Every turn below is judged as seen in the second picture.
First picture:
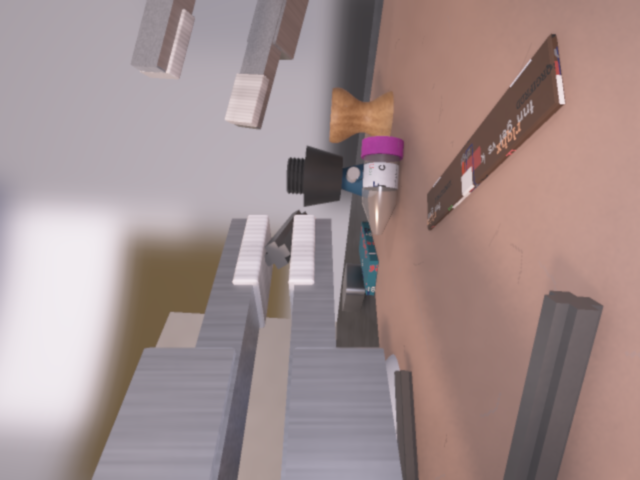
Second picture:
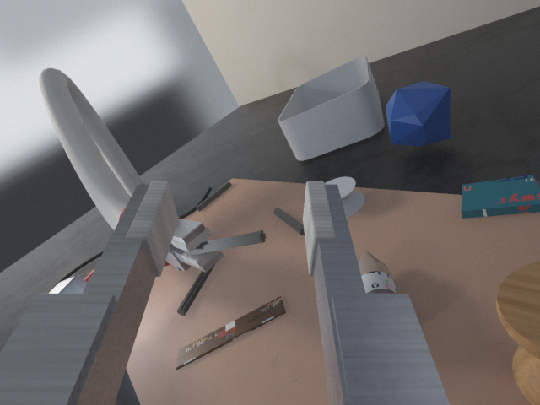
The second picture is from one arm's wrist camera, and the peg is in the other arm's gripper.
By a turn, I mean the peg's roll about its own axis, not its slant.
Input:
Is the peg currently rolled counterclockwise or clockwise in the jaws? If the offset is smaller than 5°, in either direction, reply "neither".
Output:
Clockwise
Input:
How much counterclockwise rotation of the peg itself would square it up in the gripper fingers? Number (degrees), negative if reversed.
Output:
30
